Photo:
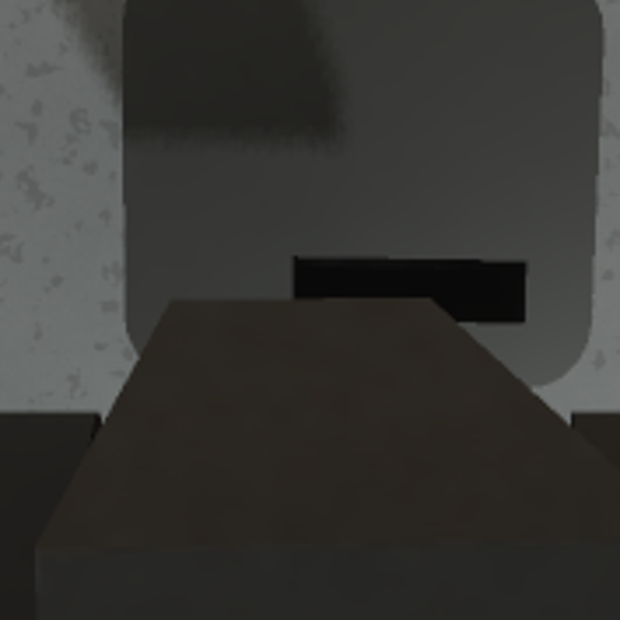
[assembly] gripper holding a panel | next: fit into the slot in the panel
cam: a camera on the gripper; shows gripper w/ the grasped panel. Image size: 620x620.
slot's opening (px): [409, 290]
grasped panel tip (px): [300, 329]
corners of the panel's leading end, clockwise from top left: [170, 299], [429, 297], [429, 358], [172, 361]
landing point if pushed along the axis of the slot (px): [304, 288]
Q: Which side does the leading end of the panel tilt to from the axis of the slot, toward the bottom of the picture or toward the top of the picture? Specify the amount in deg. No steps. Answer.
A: down, 3.6°
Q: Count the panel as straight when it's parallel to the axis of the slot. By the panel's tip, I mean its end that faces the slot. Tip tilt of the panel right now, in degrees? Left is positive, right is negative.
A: +2.1°
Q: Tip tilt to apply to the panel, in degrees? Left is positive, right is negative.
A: -2.1°
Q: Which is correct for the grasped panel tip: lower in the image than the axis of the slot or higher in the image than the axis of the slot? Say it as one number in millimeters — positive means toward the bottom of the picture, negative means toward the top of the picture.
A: -0.2
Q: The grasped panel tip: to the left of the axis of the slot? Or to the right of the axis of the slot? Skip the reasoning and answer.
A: left
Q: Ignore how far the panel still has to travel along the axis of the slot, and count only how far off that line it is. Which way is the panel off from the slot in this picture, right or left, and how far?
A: Left, 9.2 mm
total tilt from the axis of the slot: 4.2°
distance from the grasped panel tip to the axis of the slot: 9.2 mm
